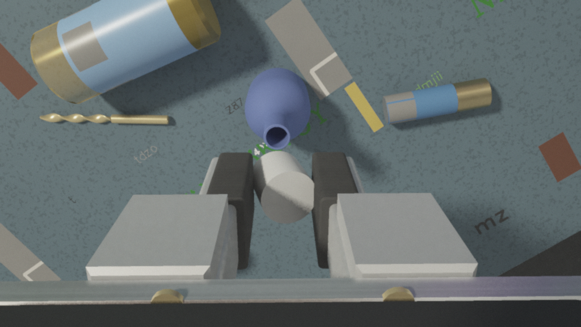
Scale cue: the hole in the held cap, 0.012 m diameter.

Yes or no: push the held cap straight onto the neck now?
No. Swing the held cap's back end 13 degrees to the left, pivoting on its leading end. Move the held cap 3.7 mm away from the viewer. Then guide it straight on.
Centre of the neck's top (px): (276, 137)
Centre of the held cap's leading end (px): (276, 174)
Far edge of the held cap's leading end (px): (275, 198)
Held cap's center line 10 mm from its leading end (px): (284, 188)
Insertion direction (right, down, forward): [-0.02, -0.37, 0.93]
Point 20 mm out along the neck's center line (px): (276, 155)
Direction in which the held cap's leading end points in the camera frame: [-0.25, -0.36, 0.90]
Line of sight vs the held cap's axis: 26 degrees
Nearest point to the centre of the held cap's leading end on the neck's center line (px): (275, 186)
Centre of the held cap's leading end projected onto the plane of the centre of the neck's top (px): (277, 128)
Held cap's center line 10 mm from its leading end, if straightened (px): (275, 189)
